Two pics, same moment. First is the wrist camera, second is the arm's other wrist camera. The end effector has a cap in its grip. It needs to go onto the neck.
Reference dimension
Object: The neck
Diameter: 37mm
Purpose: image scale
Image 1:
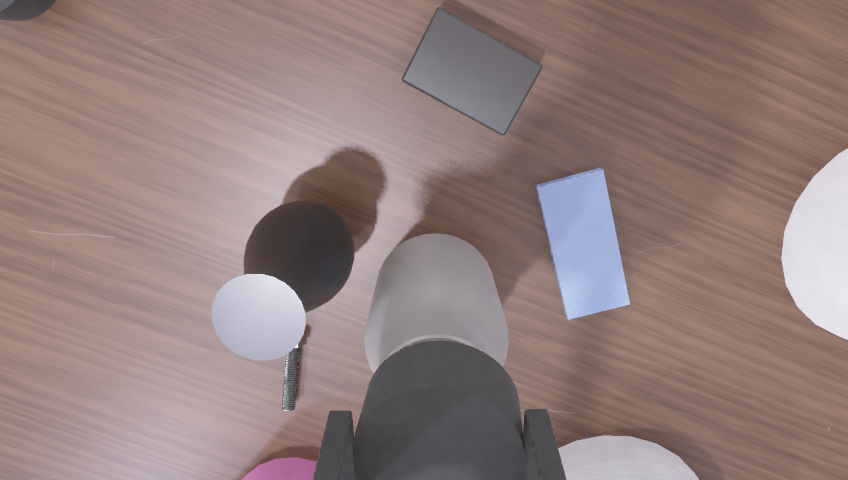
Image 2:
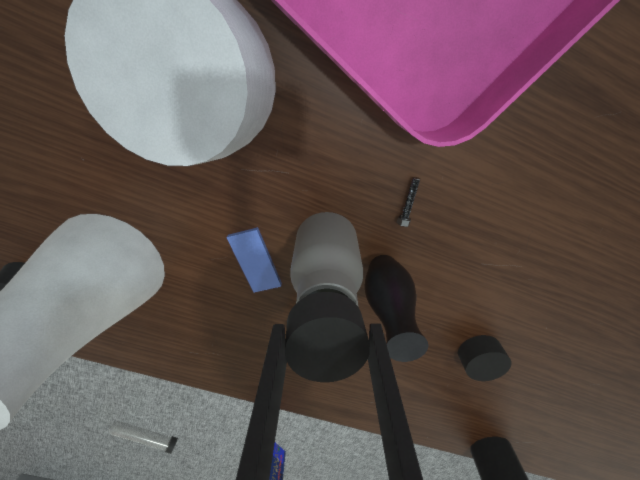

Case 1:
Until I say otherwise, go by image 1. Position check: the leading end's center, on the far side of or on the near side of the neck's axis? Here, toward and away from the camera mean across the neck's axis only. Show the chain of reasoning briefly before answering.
Image 1: leading end at [442, 406], neck at [437, 392]
Image 2: leading end at [324, 323], neck at [326, 309]
Let g be the gap along the axis, d the offset away from image 1's camera, and s the offset to the right in image 1
s ≈ 1.3 mm
In image 1 it looks 3.8 mm out along the axis: 0.51 g + 0.86 d - 0.01 s = 3.8
In image 2 it looks 7.9 mm out along the axis: 0.67 g - 0.74 d + 0.01 s = 7.9
Solving: g = 10.1 mm, d = -1.5 mm
=> near side
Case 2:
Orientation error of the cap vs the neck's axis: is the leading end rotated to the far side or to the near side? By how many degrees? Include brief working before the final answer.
Leading end at [442, 406]
20 mm back along its center line: [437, 457]
If it were straight, that would be at [443, 451]
The difference has a component of 6.0 px to the far side
At about 3.5 px/mm, that's 6.0 / 3.5 = 1.7 mm
Its rear end leans asin(1.7 / 20) = 5° that way, so its leading end points to the near side
=> near side, 5 deg
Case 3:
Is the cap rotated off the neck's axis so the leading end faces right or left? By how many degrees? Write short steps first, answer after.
Leading end at [442, 406]
20 mm back along its center line: [437, 457]
If it were straight, that would be at [443, 451]
The difference has a component of 5.9 px left
At about 4.07 px/mm, that's 5.9 / 4.07 = 1.4 mm
Its rear end leans asin(1.4 / 20) = 4° that way, so its leading end points right
=> right, 4 deg
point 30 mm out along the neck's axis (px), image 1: [438, 456]
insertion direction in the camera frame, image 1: [0.01, -0.28, 0.96]
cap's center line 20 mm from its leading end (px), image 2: [327, 349]
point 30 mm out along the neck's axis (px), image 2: [327, 350]
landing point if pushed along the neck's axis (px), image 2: [324, 311]
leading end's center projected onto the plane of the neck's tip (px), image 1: [441, 388]
